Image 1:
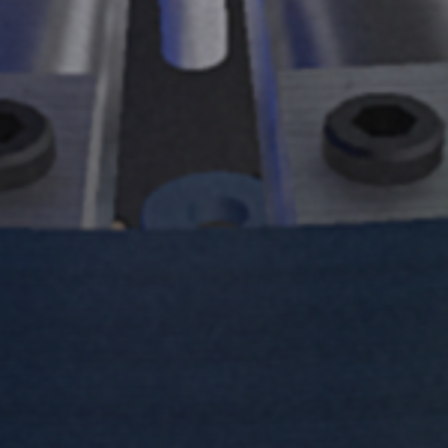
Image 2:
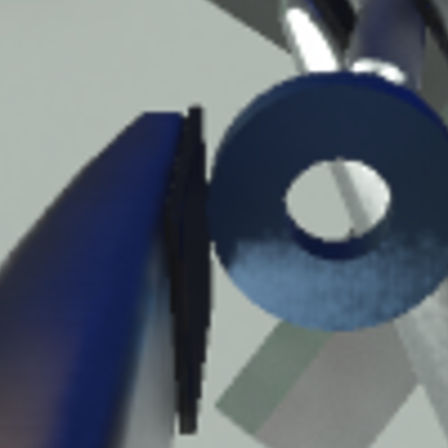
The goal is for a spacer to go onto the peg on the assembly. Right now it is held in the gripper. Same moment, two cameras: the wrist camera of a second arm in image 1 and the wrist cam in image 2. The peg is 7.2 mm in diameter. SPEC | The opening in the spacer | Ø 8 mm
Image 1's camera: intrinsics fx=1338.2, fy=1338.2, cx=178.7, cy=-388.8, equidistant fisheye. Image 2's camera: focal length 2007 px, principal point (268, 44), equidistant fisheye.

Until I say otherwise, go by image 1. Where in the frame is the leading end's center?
(218, 213)

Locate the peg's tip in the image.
(194, 50)

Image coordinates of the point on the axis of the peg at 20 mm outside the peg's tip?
(200, 180)

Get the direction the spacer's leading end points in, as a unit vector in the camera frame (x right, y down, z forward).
[0.00, -0.98, -0.18]

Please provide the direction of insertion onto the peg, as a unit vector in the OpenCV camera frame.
[-0.04, -0.96, -0.28]

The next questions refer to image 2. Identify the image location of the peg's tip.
(377, 98)

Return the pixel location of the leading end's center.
(337, 190)

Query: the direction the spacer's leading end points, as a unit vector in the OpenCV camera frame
[0.01, -0.28, 0.96]

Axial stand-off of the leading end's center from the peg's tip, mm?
26.0 mm

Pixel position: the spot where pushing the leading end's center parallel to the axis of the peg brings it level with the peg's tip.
(356, 105)

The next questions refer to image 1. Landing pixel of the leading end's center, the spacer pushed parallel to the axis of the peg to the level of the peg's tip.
(211, 48)

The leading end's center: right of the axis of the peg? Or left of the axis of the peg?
Right

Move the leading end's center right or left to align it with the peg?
Left

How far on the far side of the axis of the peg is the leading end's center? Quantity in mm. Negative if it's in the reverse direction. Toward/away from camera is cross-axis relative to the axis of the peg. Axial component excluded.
0.3

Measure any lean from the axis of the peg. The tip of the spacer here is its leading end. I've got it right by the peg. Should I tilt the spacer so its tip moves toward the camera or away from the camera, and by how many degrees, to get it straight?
Tip toward the camera, 6°
